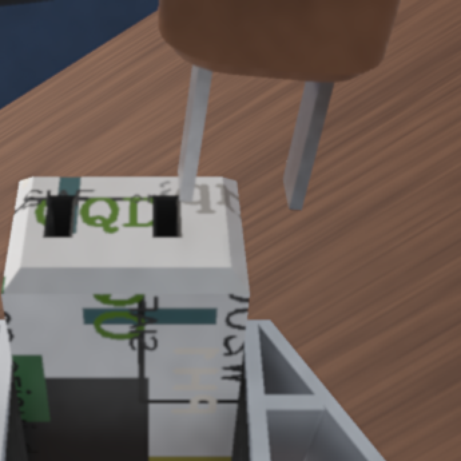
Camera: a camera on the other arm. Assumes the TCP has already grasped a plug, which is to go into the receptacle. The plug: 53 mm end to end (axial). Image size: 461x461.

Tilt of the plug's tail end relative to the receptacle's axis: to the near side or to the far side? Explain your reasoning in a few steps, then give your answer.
If it were straight, the plug would be seen about 54° from end-on
It's seen about 58° from end-on
Its tail end leans 58 - 54 = 4° to the far side, so its leading end points to the near side
Final answer: Far side
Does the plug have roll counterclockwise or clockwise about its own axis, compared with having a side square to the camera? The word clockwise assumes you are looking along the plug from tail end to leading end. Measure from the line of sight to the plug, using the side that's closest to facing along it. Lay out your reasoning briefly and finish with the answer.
Across its leading end, its midline runs from (178, 187) to (297, 197)
Square to the camera, that would run from (178, 181) to (298, 203)
So it's rolled about 10° counterclockwise
Final answer: Counterclockwise
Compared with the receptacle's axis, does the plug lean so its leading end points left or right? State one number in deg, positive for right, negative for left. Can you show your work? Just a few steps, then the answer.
Leading end at (238, 192)
20 mm back along its center line: (270, 26)
If it were straight, that would be at (252, 30)
The difference has a component of 18.5 px right
At about 9.86 px/mm, that's 18.5 / 9.86 = 1.9 mm
Its tail end leans asin(1.9 / 20) = 5° that way, so its leading end points left
Final answer: -5
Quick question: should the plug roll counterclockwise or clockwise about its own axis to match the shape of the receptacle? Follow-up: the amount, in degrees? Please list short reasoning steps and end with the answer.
Across its leading end, its midline runs from (178, 187) to (297, 197)
Matched to the receptacle, that would run from (178, 187) to (297, 197)
So it's rolled about 0°
Final answer: 0 degrees
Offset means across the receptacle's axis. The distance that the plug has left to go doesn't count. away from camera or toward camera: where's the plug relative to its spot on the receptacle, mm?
away from camera, 1.4 mm
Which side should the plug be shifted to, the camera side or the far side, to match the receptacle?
The camera side, 1.4 mm.
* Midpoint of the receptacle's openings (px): (113, 215)
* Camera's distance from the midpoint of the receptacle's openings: 10.8 cm
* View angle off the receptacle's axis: 53 degrees
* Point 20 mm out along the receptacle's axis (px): (108, 59)
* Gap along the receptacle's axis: 2.7 mm
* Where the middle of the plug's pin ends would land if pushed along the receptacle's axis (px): (236, 211)
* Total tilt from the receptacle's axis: 6 degrees
